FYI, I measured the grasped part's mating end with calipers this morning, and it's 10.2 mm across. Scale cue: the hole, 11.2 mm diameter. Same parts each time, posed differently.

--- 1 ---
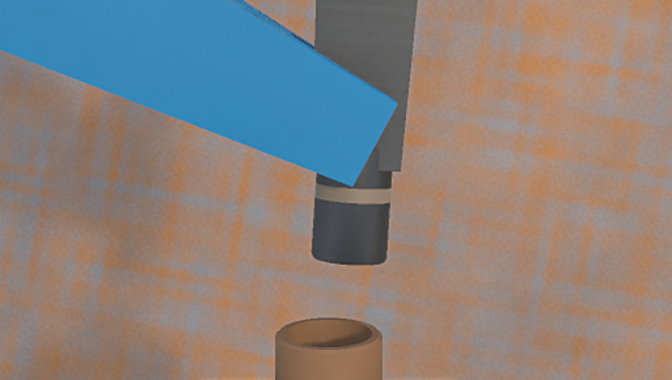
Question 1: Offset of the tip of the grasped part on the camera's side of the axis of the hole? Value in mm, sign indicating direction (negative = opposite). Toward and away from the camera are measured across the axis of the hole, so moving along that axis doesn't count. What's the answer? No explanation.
-6.3
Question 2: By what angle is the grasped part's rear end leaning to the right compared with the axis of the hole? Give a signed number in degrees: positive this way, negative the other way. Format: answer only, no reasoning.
4
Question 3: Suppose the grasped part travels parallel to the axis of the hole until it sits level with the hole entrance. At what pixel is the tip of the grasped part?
[348, 318]

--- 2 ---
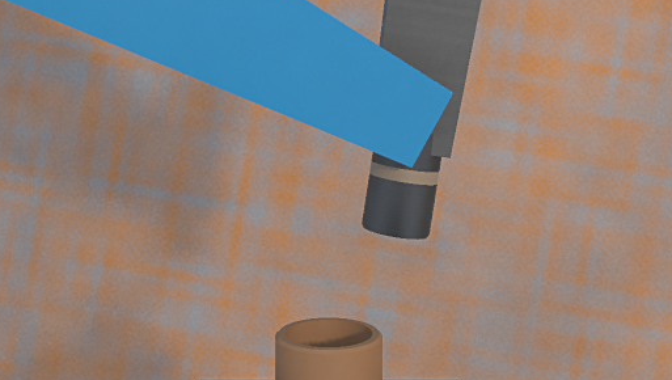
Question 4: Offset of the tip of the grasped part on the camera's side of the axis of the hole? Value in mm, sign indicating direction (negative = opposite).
-20.7
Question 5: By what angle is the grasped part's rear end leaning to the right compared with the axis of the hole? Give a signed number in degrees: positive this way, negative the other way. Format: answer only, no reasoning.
9
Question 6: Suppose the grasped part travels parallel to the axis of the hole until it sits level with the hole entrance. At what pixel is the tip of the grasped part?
[394, 289]

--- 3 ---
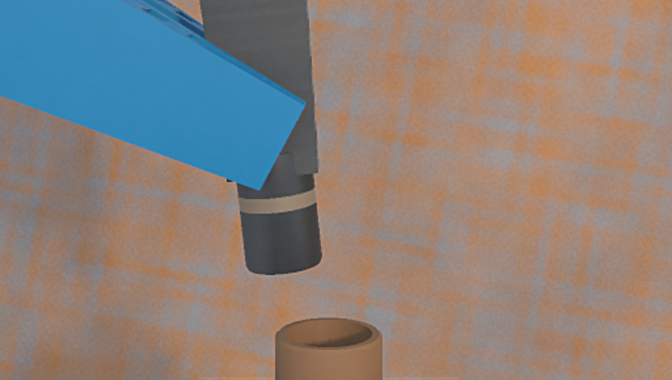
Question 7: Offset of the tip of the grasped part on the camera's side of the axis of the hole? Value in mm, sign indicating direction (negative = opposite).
-4.7
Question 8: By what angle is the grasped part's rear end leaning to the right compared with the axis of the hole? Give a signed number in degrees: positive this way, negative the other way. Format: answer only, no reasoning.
-6
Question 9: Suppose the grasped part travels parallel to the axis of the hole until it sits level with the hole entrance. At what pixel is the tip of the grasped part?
[284, 322]

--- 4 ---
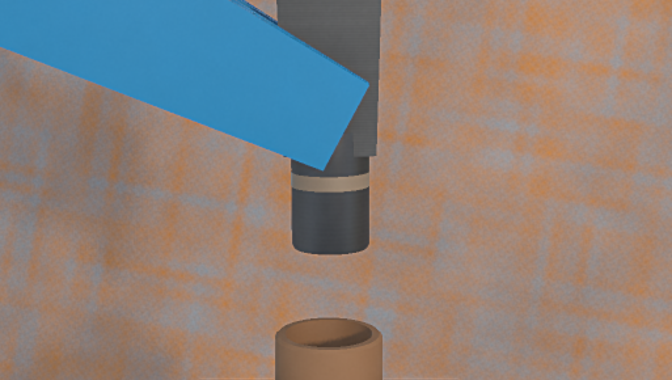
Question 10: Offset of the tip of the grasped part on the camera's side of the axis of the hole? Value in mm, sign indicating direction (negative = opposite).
-3.3
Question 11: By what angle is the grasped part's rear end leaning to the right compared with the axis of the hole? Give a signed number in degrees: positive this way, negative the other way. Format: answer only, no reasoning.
0
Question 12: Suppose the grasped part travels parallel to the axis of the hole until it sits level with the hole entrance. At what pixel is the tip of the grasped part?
[330, 324]

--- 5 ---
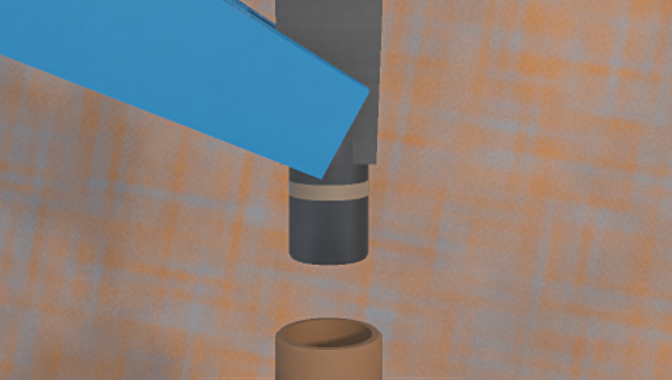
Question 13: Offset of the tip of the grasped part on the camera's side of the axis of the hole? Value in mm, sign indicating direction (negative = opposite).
0.0
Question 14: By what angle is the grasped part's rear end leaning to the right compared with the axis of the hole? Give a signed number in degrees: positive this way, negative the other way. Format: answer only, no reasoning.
0
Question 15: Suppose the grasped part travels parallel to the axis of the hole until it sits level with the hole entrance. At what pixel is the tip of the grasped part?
[328, 332]
